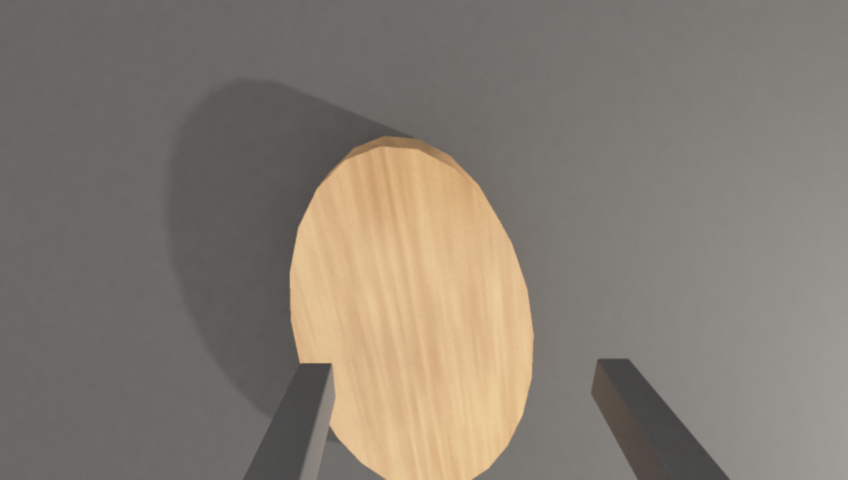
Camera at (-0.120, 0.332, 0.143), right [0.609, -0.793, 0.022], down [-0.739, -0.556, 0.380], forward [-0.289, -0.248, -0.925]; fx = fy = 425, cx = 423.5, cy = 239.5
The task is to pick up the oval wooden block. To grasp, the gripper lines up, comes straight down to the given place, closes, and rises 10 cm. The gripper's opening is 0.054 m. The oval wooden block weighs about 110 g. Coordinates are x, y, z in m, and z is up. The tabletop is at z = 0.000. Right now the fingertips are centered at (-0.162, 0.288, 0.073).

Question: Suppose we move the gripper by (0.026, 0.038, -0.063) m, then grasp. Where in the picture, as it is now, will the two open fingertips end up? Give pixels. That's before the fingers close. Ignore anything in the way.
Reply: (311, 126) and (488, 125)

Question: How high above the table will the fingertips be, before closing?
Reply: 0.010 m

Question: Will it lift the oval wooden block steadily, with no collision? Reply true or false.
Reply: false
